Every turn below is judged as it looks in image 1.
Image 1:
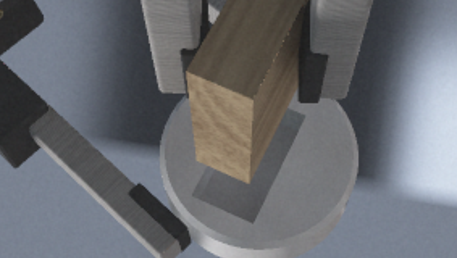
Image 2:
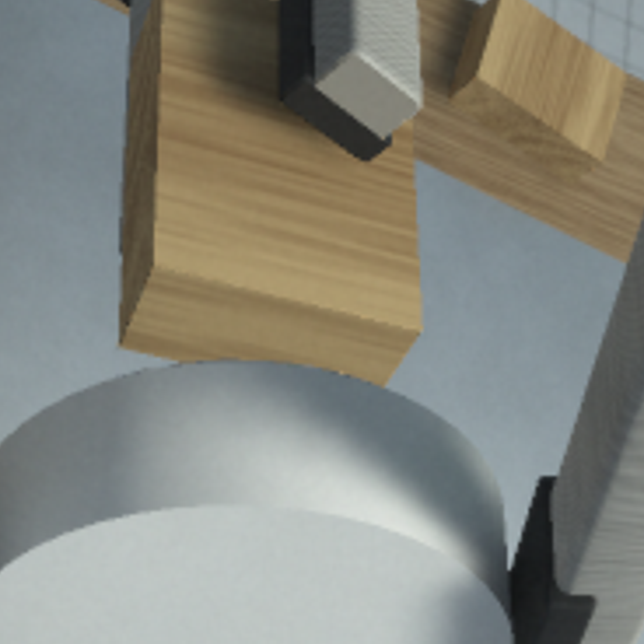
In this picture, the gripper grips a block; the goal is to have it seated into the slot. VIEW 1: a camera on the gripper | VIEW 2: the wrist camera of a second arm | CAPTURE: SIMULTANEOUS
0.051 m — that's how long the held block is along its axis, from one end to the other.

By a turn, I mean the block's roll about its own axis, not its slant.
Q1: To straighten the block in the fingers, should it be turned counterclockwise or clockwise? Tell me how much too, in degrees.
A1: 23° counterclockwise
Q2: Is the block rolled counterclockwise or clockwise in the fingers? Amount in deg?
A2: 23° clockwise
